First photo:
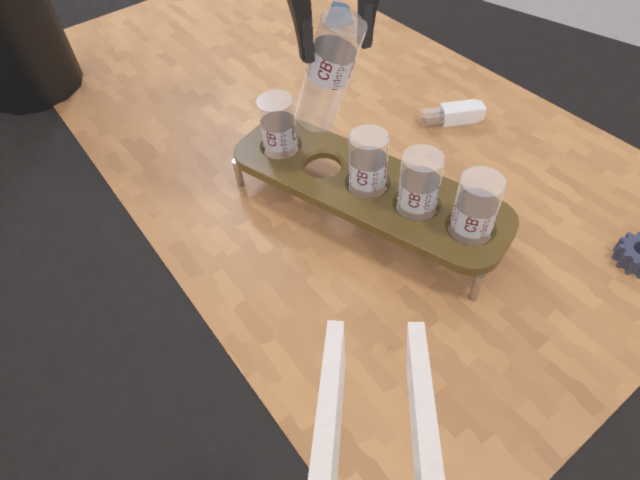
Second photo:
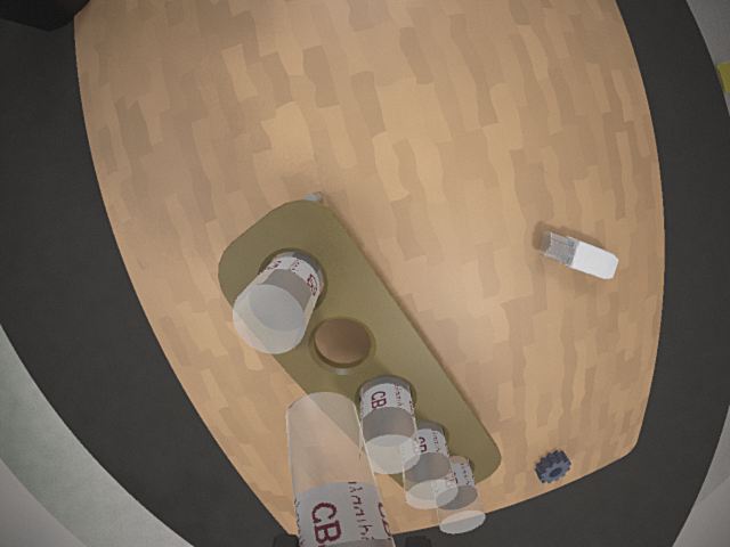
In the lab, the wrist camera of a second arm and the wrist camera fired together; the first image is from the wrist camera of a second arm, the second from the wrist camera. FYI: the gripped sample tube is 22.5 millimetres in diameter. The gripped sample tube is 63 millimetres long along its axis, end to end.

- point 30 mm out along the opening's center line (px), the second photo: (336, 390)
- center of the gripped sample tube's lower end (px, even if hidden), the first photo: (314, 119)
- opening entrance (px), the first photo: (322, 162)
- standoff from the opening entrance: 38 mm
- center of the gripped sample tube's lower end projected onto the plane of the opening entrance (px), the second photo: (331, 354)
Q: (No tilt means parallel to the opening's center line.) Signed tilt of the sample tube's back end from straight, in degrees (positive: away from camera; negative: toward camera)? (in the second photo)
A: +10°
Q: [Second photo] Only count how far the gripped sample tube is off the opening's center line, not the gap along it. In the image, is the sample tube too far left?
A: Yes
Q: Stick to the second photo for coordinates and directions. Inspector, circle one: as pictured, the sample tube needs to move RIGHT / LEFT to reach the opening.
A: Right
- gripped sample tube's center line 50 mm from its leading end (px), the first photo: (337, 44)
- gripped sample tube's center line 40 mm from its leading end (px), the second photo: (343, 528)
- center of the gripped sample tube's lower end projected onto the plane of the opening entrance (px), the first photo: (317, 168)
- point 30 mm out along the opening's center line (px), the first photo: (320, 124)
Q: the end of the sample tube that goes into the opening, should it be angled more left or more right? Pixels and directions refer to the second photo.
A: right
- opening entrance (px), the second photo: (342, 346)
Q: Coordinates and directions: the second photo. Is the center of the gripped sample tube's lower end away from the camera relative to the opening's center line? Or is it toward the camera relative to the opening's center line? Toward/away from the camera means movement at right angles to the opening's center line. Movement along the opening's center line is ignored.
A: away
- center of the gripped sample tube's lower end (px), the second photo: (320, 412)
